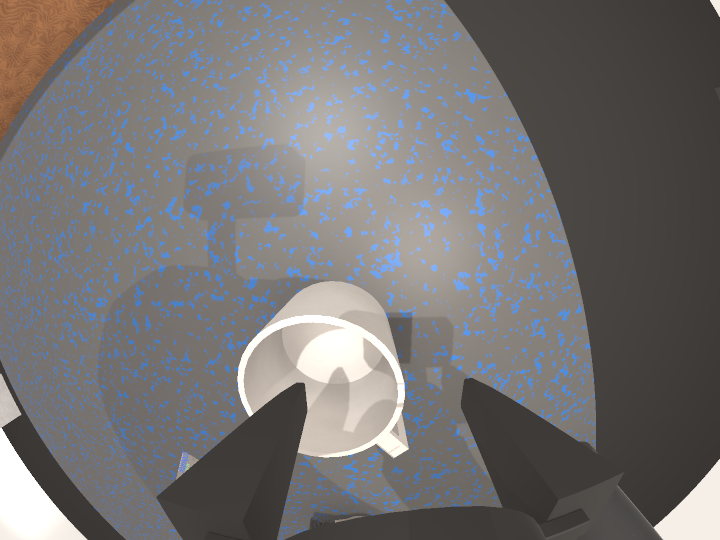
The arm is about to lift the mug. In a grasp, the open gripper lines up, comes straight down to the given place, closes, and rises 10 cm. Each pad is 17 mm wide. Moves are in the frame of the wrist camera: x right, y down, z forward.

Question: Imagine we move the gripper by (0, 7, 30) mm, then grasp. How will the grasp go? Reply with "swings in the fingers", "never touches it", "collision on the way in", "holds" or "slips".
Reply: holds

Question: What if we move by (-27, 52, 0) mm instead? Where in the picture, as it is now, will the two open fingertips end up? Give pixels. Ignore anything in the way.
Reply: (265, 473) and (404, 478)

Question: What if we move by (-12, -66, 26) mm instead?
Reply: (290, 261) and (431, 260)
